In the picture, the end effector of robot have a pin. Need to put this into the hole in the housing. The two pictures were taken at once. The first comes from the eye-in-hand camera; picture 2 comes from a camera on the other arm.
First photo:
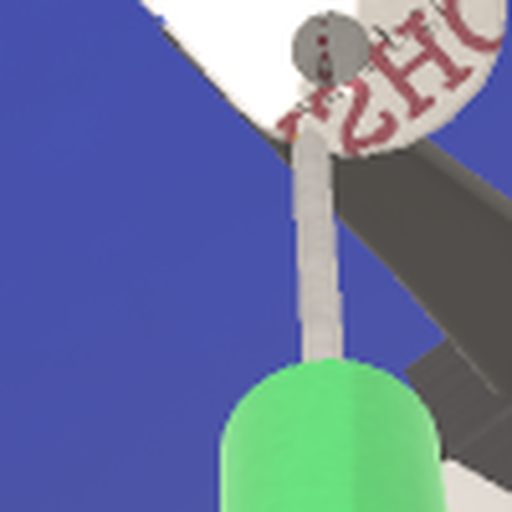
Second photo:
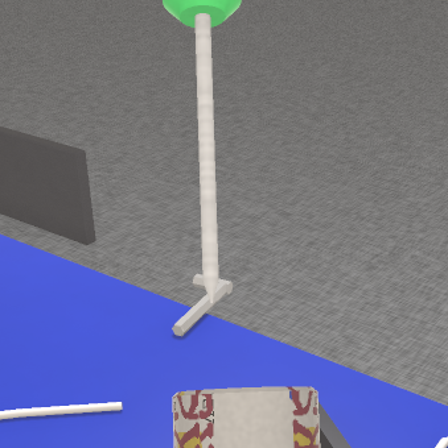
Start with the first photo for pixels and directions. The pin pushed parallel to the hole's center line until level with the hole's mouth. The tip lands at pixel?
[304, 54]
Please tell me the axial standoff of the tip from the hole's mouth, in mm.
11
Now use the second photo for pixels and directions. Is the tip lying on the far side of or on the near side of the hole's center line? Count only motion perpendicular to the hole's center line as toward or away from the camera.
far side
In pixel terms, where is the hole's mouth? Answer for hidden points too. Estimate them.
[225, 390]
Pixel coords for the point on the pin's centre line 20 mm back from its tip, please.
[206, 140]
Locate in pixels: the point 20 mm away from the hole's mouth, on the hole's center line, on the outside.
[219, 224]
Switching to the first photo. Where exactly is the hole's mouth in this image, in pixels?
[330, 49]
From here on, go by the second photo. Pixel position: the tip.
[211, 303]
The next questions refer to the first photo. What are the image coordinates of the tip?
[309, 129]
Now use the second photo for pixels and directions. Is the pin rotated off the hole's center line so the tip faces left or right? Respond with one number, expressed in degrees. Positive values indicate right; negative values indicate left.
0
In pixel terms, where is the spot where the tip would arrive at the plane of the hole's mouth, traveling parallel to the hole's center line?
[214, 391]
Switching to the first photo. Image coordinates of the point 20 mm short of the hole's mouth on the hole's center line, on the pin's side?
[343, 195]
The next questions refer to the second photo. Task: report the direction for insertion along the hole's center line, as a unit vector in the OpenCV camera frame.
[0.04, 1.00, -0.06]
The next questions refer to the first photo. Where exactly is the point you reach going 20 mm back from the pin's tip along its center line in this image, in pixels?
[319, 287]
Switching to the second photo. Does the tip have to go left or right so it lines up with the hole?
right
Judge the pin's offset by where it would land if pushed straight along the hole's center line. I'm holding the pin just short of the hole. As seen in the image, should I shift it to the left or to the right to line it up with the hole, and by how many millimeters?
To the right, 1 mm
